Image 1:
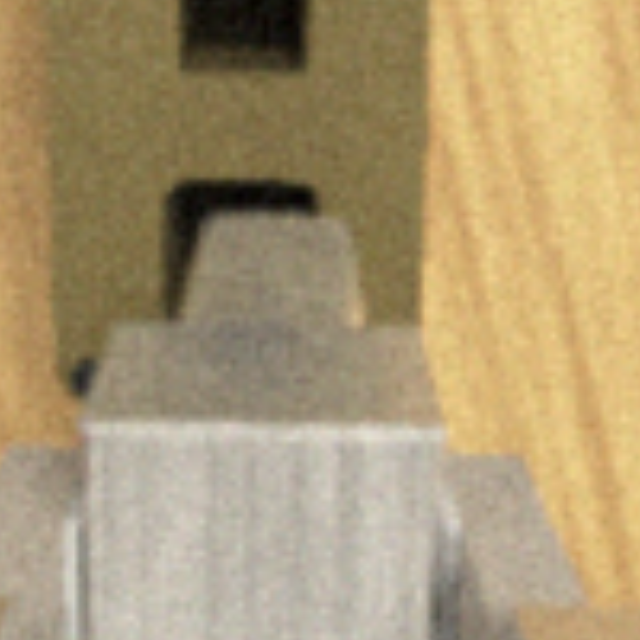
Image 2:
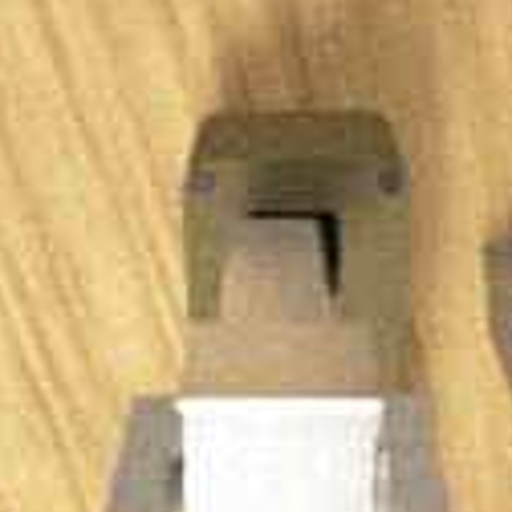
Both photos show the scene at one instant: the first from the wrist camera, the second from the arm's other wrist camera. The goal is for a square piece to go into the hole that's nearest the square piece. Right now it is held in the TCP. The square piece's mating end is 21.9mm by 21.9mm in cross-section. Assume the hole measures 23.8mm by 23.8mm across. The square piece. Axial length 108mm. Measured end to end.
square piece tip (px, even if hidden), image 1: x=274, y=287
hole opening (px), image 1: x=242, y=257
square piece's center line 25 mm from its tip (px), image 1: x=272, y=333
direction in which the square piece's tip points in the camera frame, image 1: [0.02, -0.25, 0.97]
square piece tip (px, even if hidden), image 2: x=273, y=261
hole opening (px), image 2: x=293, y=256
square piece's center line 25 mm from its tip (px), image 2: x=274, y=298
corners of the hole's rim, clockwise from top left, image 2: x=245, y=210, x=341, y=210, x=339, y=299, x=247, y=300
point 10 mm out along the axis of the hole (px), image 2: x=294, y=270
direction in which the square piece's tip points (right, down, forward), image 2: [-0.01, -0.48, 0.88]
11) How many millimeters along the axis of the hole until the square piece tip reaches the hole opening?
Unclear from this far: roughly 0 to 19 mm. A closer look would help.
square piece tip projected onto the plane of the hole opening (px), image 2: x=273, y=247
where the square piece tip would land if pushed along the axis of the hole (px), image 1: x=274, y=273
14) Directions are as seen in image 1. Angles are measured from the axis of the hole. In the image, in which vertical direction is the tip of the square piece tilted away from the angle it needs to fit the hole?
Up
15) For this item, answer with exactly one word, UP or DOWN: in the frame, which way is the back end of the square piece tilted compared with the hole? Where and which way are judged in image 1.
DOWN
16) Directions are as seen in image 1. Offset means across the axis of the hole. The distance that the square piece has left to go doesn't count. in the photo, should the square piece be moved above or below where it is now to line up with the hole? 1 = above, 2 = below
1
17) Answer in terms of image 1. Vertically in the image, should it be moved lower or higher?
Higher
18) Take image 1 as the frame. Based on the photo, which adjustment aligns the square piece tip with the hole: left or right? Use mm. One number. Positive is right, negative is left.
-5.0
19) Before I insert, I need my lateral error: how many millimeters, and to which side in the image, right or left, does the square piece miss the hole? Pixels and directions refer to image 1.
5.0 mm, right
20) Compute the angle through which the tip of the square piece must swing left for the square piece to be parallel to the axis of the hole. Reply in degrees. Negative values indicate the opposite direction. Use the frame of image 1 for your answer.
1
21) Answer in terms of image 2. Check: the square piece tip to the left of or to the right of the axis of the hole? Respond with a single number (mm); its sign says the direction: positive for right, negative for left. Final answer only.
-5.0
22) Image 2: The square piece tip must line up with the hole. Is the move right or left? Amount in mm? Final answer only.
5.0 mm right
